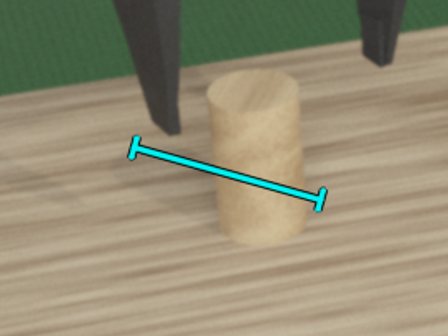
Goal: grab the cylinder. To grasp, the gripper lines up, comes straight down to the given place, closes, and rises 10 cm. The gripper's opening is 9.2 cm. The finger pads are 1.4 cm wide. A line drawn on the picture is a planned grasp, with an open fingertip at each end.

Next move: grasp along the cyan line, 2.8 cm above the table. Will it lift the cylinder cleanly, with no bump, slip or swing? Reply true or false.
true
